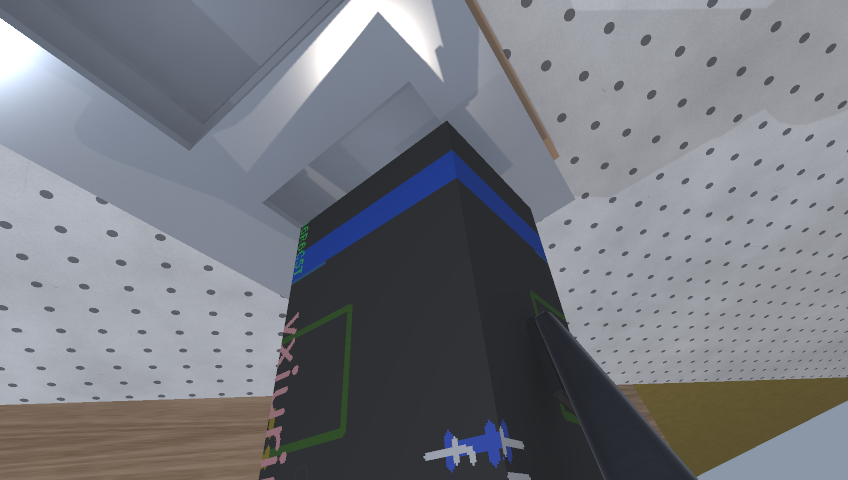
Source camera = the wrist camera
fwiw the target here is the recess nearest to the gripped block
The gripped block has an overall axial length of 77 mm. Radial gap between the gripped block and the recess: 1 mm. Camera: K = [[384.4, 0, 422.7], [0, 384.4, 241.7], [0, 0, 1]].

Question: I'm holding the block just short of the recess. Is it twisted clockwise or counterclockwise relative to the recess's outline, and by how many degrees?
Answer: Counterclockwise, 5 degrees.
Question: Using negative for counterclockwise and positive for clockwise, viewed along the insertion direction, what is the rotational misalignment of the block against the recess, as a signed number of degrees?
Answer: -5°
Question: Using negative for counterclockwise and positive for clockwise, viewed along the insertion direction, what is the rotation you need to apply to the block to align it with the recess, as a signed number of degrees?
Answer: +5°
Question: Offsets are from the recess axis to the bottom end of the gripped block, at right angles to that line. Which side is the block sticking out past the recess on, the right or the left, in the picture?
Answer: right
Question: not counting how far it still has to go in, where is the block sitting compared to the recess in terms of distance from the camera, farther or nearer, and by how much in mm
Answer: farther, 2.4 mm
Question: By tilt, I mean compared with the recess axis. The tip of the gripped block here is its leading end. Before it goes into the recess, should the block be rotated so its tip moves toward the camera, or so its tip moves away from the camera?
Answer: It should be rotated so its tip moves away from the camera.
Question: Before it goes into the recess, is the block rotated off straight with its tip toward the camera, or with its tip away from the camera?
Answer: It's rotated with its tip toward the camera.
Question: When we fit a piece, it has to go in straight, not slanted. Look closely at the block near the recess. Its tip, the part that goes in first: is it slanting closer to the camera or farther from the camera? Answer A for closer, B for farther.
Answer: A
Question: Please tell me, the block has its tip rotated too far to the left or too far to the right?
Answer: Too far to the right.
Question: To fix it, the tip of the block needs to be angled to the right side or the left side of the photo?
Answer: It needs to be angled to the left side.
